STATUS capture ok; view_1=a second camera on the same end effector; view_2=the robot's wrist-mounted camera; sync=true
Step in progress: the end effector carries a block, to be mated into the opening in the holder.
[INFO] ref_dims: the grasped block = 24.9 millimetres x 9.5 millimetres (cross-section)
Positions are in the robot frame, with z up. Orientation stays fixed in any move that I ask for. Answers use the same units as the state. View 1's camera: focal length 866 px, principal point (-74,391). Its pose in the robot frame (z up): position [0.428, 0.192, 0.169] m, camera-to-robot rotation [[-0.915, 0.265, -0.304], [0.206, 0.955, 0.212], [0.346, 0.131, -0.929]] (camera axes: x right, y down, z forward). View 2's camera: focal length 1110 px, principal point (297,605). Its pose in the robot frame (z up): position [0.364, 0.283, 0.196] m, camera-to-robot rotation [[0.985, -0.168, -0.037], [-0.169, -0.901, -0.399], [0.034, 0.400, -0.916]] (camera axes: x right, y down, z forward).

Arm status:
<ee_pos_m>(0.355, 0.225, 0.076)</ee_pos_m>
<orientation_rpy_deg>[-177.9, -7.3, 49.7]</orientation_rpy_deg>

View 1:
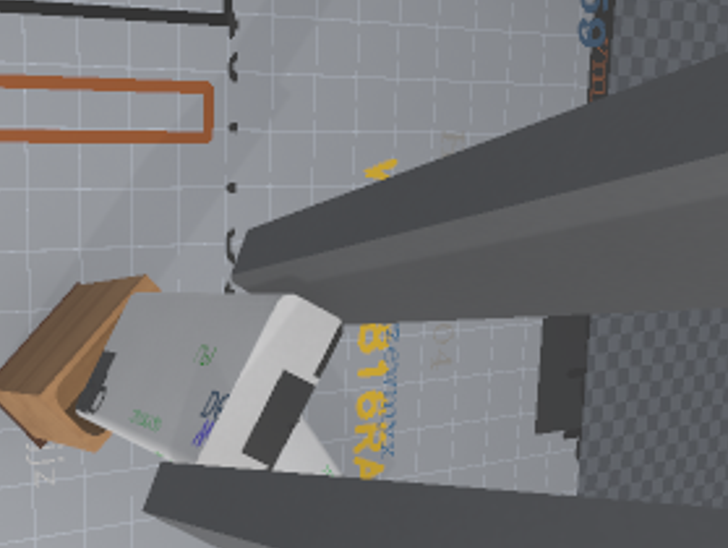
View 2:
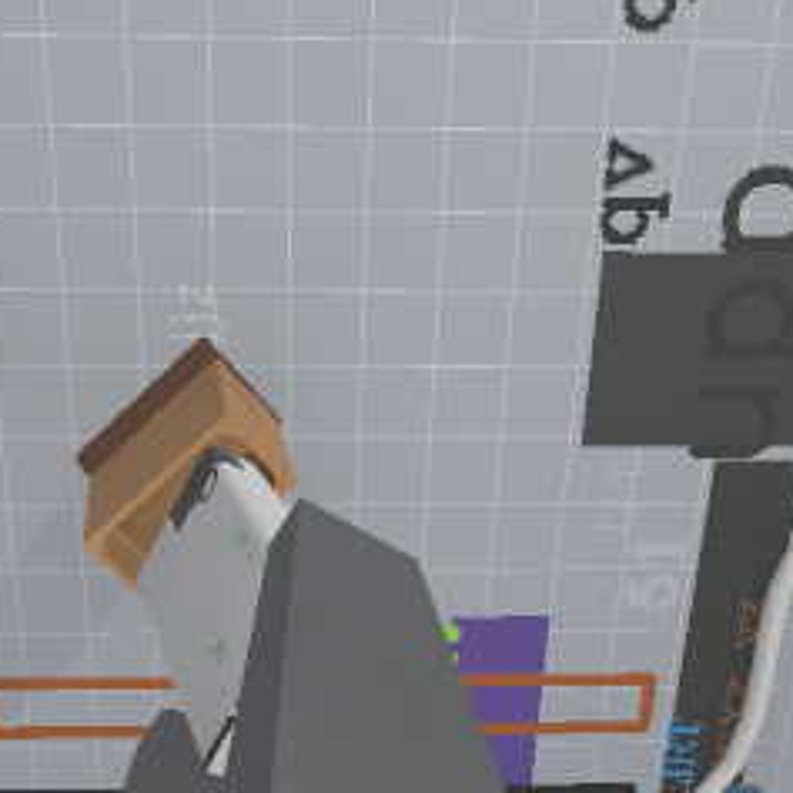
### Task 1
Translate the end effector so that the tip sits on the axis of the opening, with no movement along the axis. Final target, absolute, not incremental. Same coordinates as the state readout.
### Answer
(0.354, 0.226, 0.076)
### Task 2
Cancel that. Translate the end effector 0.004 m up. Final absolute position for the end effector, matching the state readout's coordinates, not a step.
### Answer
(0.355, 0.225, 0.080)
